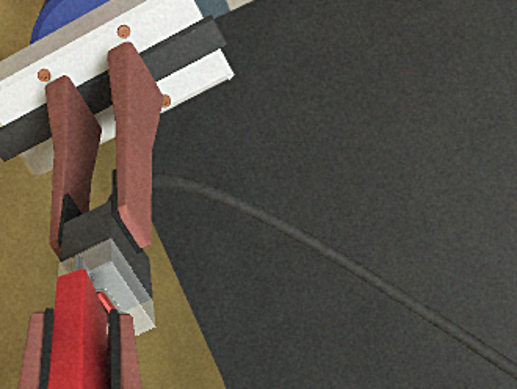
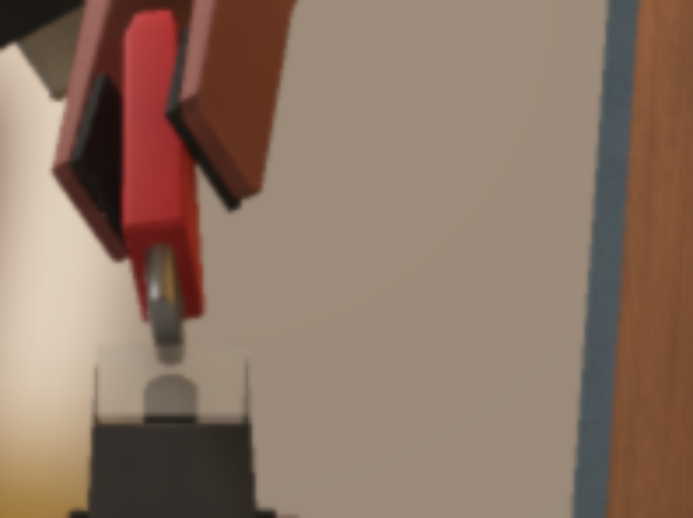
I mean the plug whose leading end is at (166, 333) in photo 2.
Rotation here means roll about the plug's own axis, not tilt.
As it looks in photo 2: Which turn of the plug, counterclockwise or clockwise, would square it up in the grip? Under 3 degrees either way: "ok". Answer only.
Counterclockwise

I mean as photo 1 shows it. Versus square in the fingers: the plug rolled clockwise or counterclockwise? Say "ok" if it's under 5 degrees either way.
Counterclockwise

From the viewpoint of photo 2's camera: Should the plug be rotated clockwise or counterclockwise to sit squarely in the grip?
Counterclockwise

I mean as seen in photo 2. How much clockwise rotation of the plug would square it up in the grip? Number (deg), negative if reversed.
-23
